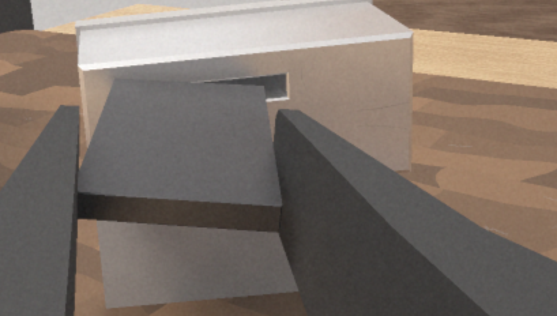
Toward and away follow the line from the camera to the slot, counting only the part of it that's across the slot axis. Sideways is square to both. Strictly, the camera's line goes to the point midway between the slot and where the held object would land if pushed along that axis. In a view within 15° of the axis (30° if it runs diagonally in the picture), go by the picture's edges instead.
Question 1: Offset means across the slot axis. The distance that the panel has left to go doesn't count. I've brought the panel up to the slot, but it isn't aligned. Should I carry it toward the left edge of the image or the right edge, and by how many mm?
The right edge, 4.7 mm
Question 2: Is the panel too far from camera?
No
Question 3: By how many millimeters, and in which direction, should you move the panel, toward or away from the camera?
3.5 mm away from the camera
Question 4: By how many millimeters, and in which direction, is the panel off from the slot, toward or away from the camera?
3.5 mm toward the camera
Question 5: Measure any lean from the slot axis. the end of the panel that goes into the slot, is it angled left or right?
right
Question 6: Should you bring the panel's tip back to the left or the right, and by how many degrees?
The left, 7°
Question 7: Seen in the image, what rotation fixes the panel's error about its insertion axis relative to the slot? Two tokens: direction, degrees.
anticlockwise 7
